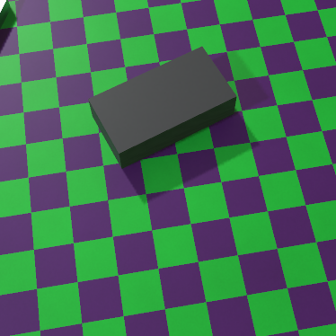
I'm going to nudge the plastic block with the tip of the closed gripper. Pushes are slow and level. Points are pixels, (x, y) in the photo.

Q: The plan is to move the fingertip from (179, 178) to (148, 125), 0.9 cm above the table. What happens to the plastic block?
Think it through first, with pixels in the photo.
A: In the photo, it goes mostly up.
The center of mass is at (162, 106).
The push's line passes left of the center of mass.
Pushing up, left of the center of mass, turns it clockwise.
Answer: It slides, and turns clockwise by about 20° (seen from above).
